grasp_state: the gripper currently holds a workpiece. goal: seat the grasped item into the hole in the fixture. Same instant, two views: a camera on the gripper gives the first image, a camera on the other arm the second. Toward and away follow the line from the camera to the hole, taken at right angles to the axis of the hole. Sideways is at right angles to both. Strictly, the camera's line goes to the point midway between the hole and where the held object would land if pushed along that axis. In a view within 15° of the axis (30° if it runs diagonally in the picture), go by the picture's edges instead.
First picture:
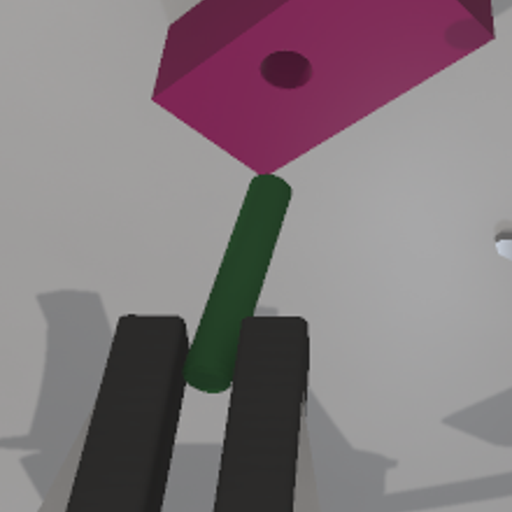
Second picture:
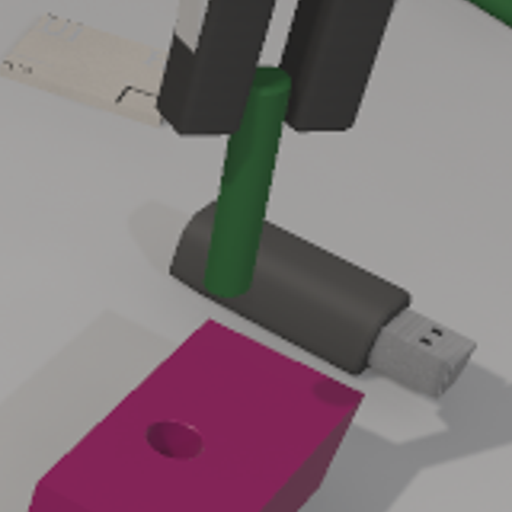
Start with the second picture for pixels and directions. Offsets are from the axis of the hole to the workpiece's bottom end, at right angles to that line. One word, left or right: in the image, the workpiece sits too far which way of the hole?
left

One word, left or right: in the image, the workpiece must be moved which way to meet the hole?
right

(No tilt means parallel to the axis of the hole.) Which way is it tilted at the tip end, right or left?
right

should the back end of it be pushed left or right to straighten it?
right

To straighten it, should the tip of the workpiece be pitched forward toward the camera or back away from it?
The tip should be pitched forward toward the camera.

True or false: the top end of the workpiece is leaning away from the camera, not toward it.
False

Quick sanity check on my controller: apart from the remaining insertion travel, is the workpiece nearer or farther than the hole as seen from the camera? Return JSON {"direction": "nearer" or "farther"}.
{"direction": "farther"}
